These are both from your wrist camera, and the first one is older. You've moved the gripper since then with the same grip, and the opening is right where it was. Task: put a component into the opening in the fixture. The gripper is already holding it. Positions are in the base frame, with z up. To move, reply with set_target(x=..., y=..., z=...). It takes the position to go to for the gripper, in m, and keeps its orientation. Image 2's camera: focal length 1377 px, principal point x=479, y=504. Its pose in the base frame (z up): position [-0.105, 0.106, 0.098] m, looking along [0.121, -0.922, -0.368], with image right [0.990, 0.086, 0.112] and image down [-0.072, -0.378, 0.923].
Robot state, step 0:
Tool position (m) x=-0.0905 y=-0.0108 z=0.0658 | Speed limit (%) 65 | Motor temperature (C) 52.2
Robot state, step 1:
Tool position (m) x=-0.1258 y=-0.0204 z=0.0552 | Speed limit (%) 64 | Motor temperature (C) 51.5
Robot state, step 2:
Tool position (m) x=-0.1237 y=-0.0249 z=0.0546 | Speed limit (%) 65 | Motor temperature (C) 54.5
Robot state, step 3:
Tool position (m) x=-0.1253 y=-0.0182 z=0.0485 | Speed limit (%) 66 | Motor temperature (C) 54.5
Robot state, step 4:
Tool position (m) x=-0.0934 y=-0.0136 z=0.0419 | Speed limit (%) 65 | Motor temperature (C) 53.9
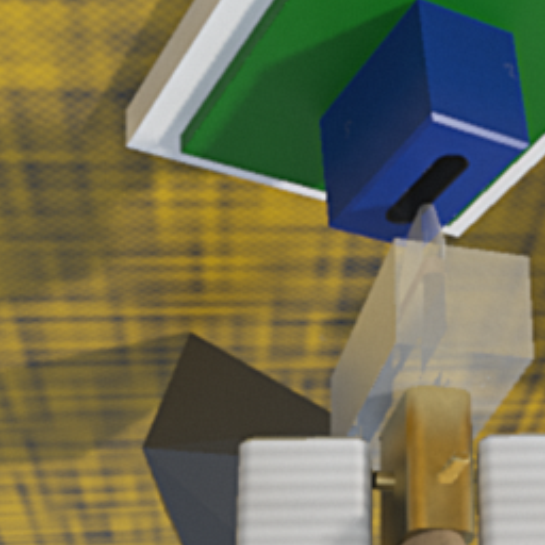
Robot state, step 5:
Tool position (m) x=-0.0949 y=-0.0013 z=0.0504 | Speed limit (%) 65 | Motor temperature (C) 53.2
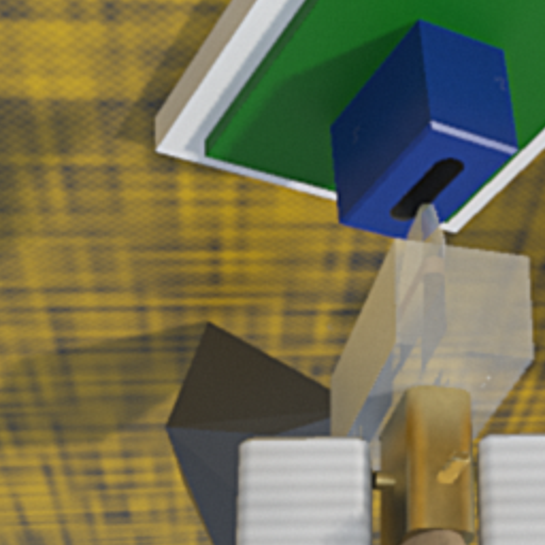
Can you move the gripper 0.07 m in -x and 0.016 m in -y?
set_target(x=-0.1649, y=-0.0173, z=0.0504)
